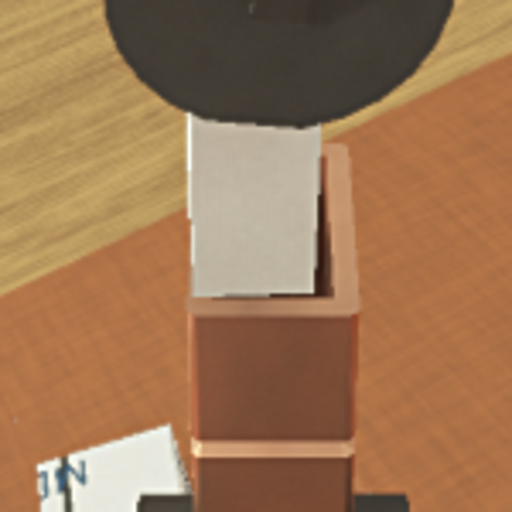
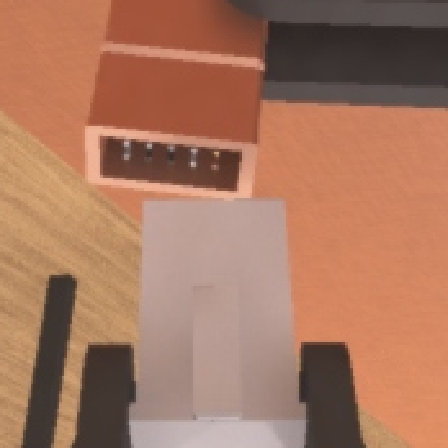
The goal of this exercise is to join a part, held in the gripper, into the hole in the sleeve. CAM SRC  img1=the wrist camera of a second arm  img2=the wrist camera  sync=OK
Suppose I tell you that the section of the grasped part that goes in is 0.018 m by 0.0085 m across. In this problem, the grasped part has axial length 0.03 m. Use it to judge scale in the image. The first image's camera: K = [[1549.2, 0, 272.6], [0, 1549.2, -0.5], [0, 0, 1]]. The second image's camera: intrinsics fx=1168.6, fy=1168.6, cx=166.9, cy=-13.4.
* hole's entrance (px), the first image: [273, 222]
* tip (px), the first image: [246, 210]
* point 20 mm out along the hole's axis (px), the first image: [273, 6]
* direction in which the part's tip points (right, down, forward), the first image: [-0.02, 0.82, 0.57]
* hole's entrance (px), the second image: [169, 164]
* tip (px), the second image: [213, 216]
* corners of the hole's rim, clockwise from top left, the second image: [99, 135], [242, 151], [237, 192], [100, 176]
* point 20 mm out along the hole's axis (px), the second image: [151, 298]
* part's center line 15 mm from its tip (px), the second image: [215, 321]
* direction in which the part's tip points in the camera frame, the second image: [0.01, -0.70, 0.71]
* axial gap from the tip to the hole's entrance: 6.1 mm
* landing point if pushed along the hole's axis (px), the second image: [217, 178]
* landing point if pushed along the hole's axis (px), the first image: [247, 274]

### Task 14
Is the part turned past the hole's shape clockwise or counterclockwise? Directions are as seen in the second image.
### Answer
counterclockwise

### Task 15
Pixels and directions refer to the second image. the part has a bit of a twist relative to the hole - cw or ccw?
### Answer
ccw

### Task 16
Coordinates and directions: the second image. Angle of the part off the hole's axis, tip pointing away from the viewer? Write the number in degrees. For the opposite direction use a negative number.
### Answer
+1

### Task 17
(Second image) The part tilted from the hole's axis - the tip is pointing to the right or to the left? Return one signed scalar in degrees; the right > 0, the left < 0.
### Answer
-6

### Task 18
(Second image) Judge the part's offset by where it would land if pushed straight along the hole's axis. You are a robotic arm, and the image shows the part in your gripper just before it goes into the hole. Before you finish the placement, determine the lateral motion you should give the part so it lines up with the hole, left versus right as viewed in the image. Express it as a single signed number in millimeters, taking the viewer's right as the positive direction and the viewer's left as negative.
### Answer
-6.6 mm

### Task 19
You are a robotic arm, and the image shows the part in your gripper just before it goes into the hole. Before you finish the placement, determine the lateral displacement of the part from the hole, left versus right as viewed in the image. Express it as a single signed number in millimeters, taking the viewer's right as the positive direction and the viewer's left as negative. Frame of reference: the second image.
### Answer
+6.6 mm

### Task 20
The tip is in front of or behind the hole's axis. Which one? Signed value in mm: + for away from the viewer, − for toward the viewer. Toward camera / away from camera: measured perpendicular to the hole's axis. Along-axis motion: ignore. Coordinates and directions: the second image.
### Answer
+1.8

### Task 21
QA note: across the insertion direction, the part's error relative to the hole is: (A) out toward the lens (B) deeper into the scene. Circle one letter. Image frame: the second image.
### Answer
B

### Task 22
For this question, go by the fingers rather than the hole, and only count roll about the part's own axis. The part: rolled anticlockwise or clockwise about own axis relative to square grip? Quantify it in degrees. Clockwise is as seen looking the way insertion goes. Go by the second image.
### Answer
0°

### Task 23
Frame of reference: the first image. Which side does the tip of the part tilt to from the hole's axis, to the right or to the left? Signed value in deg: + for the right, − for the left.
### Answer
-1
